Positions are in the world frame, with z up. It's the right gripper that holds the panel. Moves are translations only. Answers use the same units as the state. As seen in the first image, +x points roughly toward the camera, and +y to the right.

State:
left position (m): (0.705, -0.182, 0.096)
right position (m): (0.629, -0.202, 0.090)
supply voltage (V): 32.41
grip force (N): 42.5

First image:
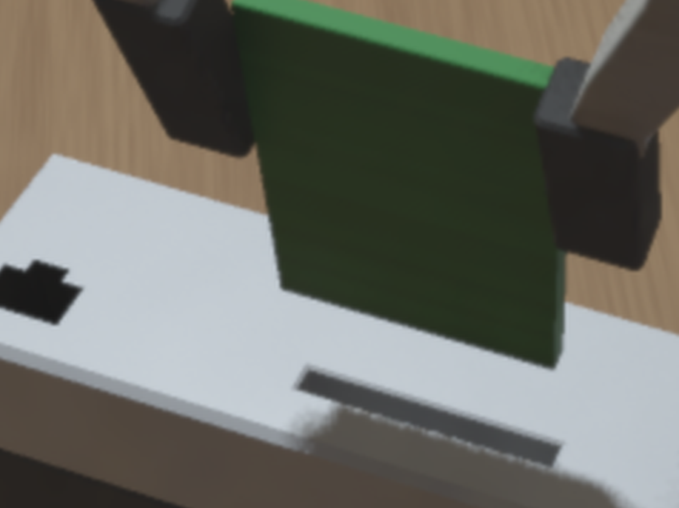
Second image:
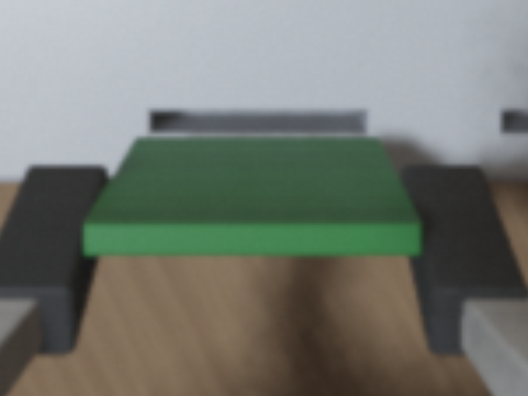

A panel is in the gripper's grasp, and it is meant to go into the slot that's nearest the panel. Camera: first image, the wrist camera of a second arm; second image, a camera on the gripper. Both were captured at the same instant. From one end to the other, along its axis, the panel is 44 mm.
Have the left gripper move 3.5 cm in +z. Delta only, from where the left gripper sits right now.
(0.000, 0.000, 0.035)

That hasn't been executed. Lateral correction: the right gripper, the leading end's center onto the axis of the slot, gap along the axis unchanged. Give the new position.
(0.629, -0.202, 0.090)
